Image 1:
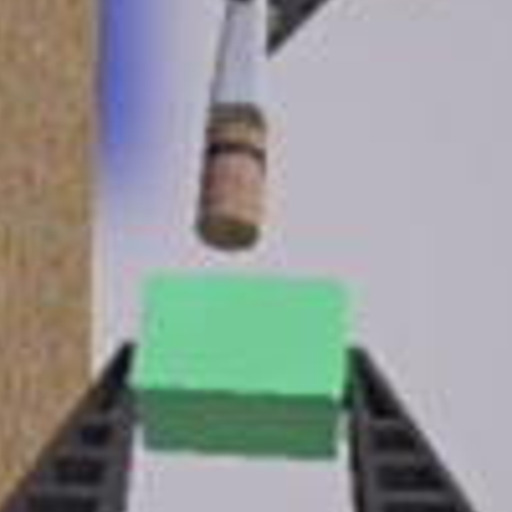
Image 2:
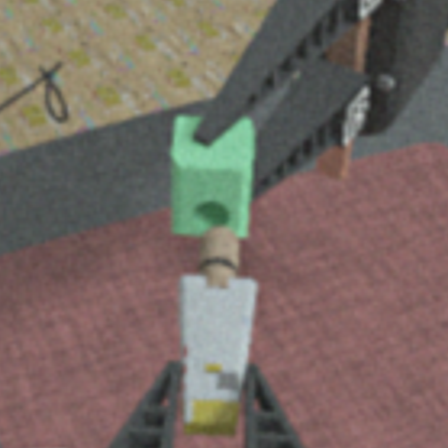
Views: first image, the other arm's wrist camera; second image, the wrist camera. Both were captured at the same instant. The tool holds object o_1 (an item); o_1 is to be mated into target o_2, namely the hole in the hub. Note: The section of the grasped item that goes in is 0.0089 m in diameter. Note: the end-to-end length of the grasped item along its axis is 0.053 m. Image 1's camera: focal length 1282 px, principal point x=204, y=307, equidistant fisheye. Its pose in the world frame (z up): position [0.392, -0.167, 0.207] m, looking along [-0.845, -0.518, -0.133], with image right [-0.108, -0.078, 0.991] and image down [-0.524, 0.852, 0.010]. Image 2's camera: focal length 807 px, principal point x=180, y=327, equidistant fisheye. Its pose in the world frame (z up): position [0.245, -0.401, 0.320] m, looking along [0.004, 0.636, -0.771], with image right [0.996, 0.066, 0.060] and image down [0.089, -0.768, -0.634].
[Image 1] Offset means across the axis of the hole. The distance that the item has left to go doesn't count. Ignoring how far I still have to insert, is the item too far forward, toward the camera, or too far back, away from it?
It's too far forward.
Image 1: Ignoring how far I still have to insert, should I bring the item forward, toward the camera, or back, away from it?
I should bring it back.
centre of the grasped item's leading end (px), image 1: x=227, y=234
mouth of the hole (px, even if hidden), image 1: x=217, y=301
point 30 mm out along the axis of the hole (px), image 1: x=234, y=124
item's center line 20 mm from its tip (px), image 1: x=238, y=119
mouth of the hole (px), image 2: x=211, y=215
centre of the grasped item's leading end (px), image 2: x=219, y=239
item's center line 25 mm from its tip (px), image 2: x=215, y=321
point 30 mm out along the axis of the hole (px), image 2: x=205, y=308
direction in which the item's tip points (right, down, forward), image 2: [0.07, -0.76, 0.64]
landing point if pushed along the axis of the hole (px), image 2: x=220, y=213
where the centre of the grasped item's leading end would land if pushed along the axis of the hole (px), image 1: x=222, y=292
